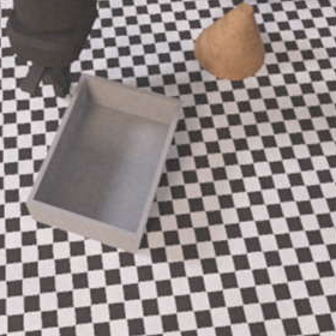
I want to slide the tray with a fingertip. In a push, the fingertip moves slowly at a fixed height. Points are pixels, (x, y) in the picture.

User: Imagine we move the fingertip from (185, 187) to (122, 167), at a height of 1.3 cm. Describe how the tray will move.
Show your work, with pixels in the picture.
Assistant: In the picture, it goes mostly left.
The center of mass is at (108, 162).
The push's line passes through the center of mass.
Pushing left, through the center of mass, slides it with almost no turn.
Answer: It slides along with almost no turn.
